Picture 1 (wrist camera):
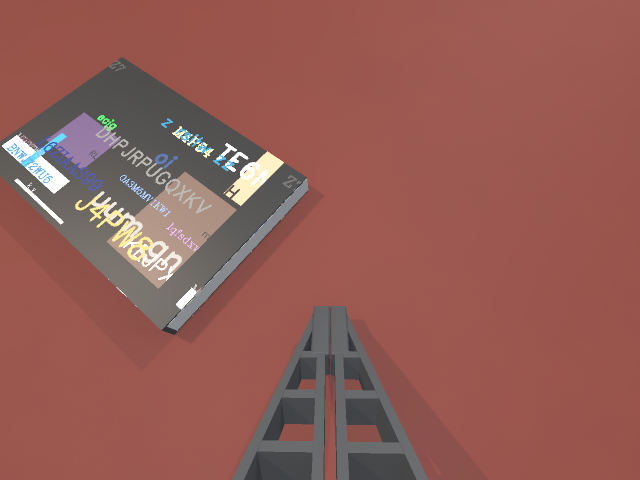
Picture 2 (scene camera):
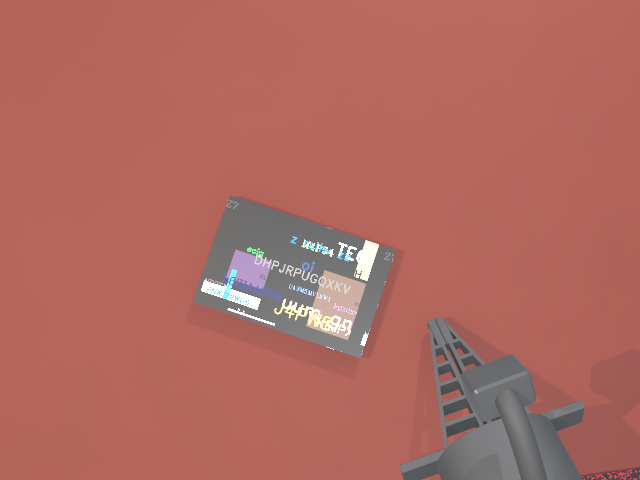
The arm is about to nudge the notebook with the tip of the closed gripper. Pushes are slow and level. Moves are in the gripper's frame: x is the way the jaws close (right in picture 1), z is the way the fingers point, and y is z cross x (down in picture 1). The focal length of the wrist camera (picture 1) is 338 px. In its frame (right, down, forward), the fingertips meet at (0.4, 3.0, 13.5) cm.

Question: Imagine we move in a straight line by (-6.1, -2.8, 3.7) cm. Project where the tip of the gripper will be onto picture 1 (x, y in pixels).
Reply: (197, 214)

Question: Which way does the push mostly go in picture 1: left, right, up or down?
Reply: left

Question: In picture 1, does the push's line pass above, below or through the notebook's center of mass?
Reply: Through it

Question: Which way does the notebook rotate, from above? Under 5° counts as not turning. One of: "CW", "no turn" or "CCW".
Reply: no turn

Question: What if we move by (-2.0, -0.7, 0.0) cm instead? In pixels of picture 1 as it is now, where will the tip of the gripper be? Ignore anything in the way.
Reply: (279, 302)

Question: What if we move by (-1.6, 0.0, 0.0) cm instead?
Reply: (289, 315)

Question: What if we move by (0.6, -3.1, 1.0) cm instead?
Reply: (346, 236)
